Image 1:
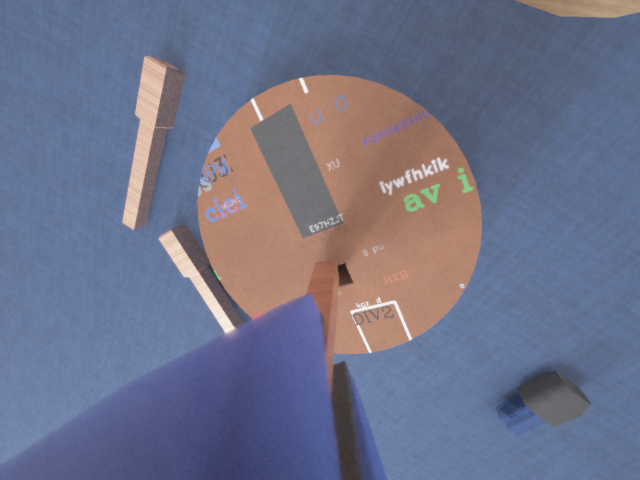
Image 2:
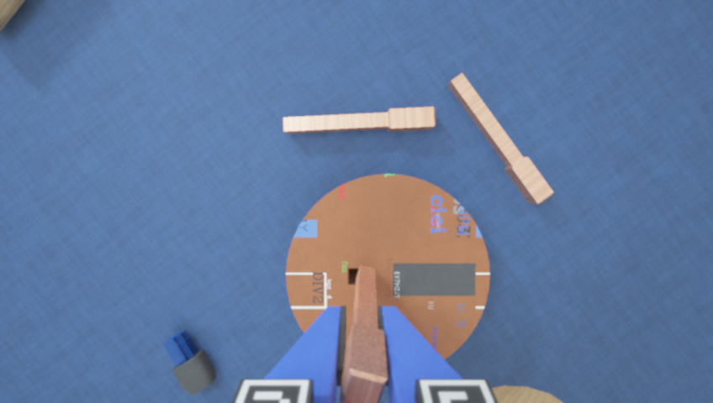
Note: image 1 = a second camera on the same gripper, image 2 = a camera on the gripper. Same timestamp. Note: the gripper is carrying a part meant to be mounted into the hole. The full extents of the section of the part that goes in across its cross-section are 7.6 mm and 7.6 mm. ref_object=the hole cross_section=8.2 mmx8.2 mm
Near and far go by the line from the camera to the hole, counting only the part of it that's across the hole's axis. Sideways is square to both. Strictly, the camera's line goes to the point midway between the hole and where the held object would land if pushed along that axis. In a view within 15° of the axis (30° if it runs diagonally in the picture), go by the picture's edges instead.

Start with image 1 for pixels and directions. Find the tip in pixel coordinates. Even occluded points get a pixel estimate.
(327, 270)

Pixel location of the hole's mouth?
(339, 276)

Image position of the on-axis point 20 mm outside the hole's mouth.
(326, 306)

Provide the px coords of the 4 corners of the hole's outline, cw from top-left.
(324, 269), (344, 263), (353, 282), (333, 288)

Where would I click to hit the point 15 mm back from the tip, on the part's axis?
(324, 290)

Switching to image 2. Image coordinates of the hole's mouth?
(356, 276)

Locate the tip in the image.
(365, 273)

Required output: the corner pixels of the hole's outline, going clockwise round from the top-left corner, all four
(348, 268), (364, 268), (364, 284), (348, 284)

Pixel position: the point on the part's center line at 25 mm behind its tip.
(365, 295)

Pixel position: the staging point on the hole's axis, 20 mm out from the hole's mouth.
(356, 286)

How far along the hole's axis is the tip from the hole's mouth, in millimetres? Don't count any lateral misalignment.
2.3 mm

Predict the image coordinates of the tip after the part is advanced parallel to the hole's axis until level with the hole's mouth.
(365, 272)

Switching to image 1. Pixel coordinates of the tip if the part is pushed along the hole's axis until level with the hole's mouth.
(329, 267)

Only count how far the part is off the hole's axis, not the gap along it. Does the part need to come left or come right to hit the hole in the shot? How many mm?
Right, 4.8 mm

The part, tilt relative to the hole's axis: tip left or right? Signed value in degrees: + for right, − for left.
-7.9

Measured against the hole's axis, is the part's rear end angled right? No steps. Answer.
yes

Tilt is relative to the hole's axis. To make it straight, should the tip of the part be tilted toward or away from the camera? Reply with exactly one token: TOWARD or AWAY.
TOWARD

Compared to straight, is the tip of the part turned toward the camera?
No

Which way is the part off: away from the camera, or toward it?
toward

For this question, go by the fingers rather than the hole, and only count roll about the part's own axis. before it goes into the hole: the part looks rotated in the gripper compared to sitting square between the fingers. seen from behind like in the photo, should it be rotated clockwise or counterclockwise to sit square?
counterclockwise

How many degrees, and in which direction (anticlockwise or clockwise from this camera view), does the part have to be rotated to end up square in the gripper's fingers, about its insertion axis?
15.5°, anticlockwise

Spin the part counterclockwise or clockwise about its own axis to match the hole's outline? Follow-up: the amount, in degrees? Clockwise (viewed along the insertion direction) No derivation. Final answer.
counterclockwise, 15.6°

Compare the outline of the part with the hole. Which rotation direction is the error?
Clockwise

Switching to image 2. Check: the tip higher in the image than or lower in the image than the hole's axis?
higher

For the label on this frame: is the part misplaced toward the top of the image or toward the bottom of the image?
Top
